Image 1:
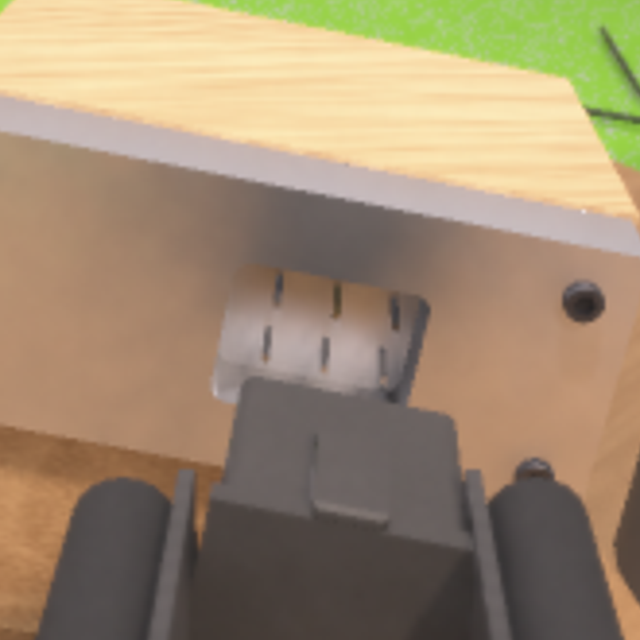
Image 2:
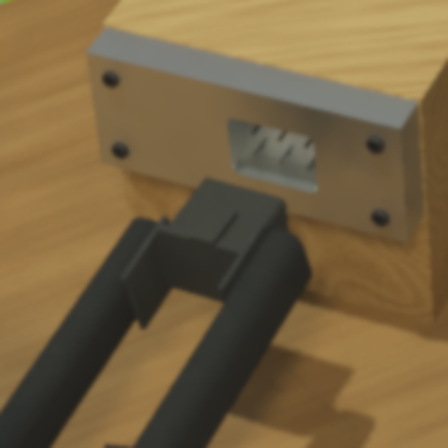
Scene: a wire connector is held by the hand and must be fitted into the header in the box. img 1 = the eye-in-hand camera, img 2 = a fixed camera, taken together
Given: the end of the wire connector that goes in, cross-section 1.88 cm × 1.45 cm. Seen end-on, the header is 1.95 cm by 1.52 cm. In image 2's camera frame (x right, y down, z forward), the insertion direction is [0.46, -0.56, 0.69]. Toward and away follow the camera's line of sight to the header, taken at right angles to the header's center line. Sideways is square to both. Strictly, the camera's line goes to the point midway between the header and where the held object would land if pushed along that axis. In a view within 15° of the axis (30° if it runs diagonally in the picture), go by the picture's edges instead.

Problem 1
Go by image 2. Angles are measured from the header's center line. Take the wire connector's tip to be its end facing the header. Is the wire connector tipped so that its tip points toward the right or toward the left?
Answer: Its tip points toward the right.
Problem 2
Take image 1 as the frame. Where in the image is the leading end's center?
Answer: x=334, y=467
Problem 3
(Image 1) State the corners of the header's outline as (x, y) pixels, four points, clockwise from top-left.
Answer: x=236, y=260, x=434, y=298, x=400, y=435, x=207, y=398
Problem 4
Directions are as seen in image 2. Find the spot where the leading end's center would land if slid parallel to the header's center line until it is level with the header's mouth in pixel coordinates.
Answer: x=281, y=164
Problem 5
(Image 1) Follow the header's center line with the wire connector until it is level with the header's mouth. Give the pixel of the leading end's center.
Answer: x=335, y=368
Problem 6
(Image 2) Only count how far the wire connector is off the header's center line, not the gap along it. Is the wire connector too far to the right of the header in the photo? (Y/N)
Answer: Y
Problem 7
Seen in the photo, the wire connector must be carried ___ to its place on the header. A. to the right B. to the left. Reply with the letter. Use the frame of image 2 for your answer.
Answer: B
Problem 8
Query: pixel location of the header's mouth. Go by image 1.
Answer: x=319, y=349
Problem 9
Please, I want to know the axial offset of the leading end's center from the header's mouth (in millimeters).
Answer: 16.3 mm
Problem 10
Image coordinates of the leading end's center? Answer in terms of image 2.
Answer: x=247, y=213
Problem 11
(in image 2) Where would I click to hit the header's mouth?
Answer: x=272, y=155
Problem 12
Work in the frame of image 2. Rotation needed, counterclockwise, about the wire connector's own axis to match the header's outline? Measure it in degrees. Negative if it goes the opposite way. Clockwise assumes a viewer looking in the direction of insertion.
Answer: -0.4
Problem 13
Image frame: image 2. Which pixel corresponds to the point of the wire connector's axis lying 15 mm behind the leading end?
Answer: x=213, y=259
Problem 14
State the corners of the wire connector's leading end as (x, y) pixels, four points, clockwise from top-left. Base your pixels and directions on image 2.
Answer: x=203, y=175, x=286, y=197, x=291, y=252, x=209, y=228
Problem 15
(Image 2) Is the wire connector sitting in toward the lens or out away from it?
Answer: out
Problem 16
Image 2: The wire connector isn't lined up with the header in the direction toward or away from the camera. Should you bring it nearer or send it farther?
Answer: Nearer
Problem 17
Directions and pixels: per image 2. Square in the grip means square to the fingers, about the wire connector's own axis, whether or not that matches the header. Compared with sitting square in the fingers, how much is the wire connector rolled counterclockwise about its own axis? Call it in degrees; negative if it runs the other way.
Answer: -11.4
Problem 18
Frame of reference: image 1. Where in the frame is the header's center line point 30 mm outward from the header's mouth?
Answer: x=314, y=549
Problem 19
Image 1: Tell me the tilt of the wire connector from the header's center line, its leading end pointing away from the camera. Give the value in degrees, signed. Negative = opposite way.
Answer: 1.3
